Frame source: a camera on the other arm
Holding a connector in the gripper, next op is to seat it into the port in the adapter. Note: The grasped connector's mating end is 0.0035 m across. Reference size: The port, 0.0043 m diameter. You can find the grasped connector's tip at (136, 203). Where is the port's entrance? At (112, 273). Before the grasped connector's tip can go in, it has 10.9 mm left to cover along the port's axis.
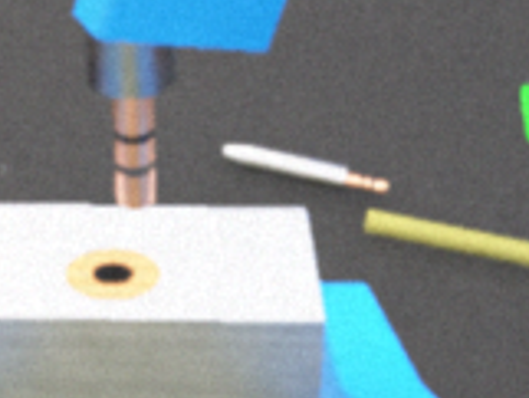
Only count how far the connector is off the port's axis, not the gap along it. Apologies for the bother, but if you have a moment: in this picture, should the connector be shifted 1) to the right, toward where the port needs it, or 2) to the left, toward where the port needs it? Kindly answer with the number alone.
2

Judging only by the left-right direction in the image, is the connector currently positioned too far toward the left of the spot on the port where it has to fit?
No

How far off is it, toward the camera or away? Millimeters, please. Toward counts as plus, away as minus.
+5.0 mm

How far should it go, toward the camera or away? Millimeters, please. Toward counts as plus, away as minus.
-5.0 mm

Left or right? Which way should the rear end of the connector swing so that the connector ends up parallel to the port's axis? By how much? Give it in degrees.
2° right

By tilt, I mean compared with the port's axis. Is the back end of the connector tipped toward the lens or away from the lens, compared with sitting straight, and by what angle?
Toward the lens, 6°

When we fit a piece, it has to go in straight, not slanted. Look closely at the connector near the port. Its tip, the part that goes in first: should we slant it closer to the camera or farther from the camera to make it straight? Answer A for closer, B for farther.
A

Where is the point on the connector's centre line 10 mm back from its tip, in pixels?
(133, 113)

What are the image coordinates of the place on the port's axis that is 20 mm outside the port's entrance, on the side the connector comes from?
(112, 92)

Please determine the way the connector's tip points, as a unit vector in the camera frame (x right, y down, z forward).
[0.02, 0.89, 0.46]

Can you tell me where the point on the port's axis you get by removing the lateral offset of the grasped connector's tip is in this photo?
(112, 177)

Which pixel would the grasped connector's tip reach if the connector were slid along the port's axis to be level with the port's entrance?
(135, 302)
